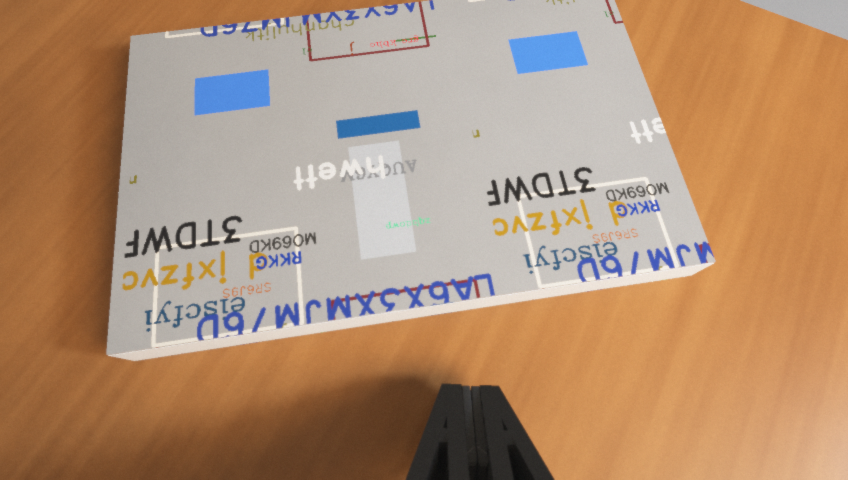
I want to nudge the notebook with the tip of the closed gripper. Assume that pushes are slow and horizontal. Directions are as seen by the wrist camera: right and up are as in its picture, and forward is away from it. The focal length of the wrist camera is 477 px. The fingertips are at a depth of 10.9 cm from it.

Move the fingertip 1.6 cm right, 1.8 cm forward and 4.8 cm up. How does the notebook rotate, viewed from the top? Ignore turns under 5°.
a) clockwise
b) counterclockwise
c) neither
b

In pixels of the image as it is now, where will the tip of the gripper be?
(524, 203)
